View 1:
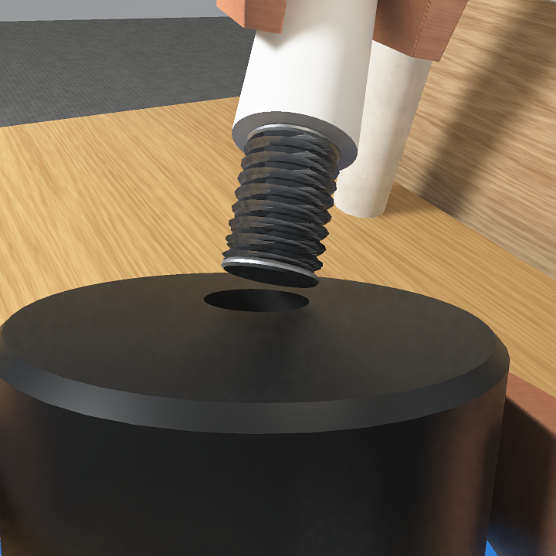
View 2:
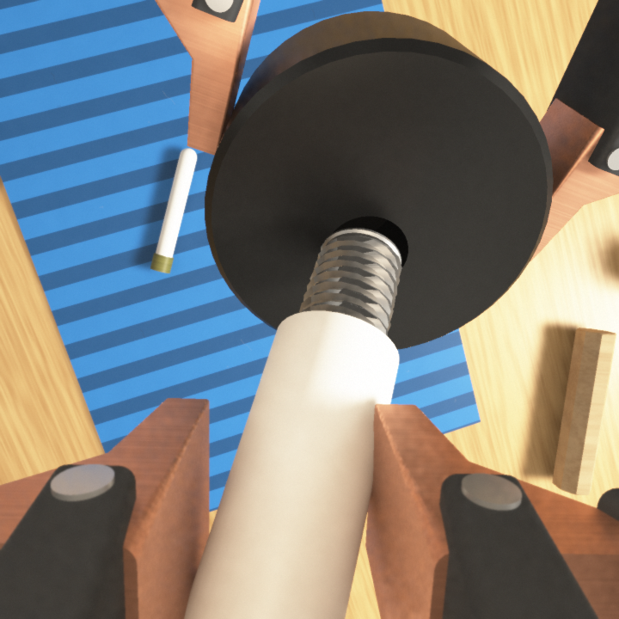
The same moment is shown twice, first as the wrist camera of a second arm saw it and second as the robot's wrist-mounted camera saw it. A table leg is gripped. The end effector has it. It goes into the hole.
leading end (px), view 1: (269, 277)
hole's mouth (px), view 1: (256, 299)
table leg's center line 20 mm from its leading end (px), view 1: (292, 157)
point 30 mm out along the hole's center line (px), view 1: (262, 99)
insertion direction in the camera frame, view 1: [-0.03, 0.99, 0.16]
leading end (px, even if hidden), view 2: (361, 256)
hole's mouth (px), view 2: (366, 253)
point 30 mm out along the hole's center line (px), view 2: (384, 360)
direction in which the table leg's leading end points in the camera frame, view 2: [0.25, -0.77, 0.58]
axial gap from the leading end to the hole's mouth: 3.7 mm
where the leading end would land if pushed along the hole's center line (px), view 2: (359, 246)
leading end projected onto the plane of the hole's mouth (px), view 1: (268, 300)
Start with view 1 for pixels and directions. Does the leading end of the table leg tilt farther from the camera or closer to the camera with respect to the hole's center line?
closer
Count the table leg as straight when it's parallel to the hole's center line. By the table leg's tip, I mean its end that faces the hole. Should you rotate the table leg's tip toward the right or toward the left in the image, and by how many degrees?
Toward the right, 9°
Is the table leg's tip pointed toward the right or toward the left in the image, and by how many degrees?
Toward the left, 9°
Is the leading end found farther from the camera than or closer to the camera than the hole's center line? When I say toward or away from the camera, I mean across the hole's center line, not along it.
closer
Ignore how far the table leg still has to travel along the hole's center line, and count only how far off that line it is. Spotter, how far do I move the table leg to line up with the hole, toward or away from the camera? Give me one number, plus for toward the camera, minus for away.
-1.1 mm
